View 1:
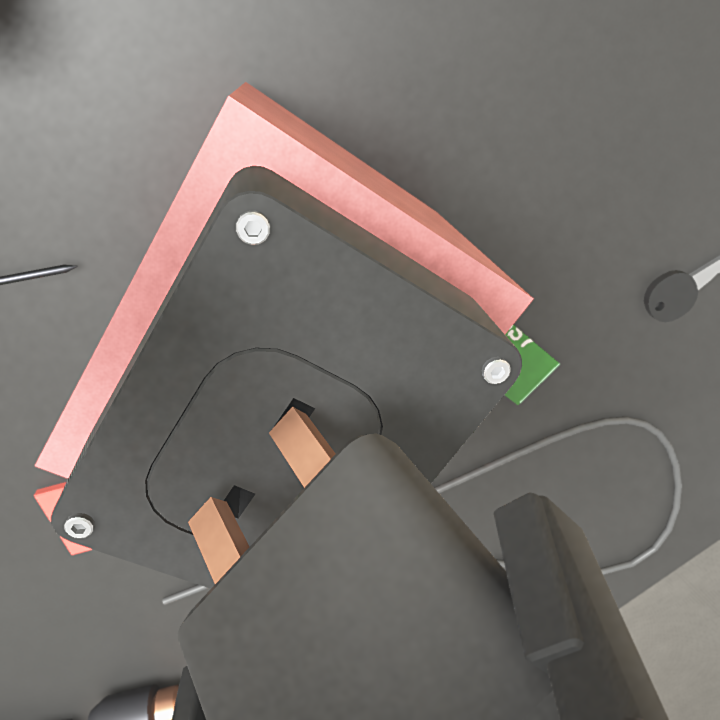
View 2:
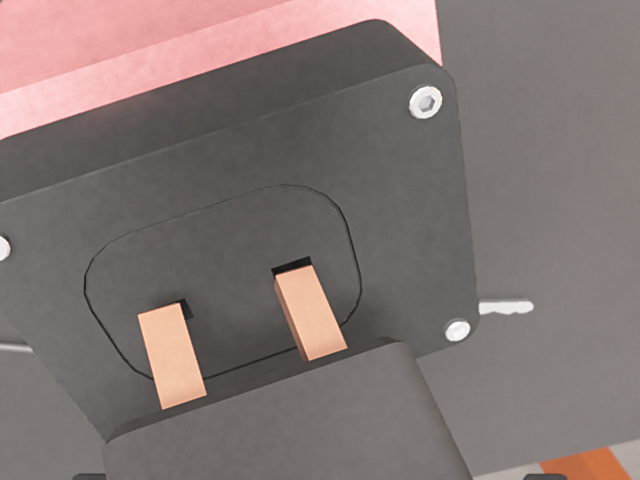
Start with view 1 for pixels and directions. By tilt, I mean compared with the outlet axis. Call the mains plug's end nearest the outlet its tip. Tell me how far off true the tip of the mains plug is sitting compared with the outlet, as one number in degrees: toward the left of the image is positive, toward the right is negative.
24.2°
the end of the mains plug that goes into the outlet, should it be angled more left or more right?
right
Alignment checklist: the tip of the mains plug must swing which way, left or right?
right
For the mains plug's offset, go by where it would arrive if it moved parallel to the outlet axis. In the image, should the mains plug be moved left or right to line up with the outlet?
Right
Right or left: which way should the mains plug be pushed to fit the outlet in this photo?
It should be pushed to the right.
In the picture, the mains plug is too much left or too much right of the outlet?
Too much left
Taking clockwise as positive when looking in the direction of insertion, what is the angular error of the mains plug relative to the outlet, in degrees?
13.4°
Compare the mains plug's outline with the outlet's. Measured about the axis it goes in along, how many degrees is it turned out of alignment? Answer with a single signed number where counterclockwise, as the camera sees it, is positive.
-13.4 degrees
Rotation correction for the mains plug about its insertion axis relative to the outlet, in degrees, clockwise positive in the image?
-13.4
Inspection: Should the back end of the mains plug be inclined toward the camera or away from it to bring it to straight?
The back end should be inclined 9.0° toward the camera.
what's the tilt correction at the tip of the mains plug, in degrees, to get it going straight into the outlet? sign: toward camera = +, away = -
-9.0°
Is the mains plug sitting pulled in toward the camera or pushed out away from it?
Pulled in toward the camera, 1.7 mm.
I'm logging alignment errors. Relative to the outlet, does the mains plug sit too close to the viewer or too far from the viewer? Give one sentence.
It sits too close to the viewer.
